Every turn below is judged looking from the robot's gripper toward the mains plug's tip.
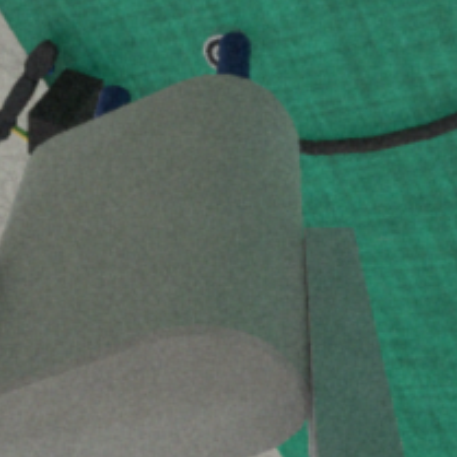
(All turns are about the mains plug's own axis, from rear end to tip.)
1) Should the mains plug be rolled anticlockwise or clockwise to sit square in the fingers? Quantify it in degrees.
28° clockwise
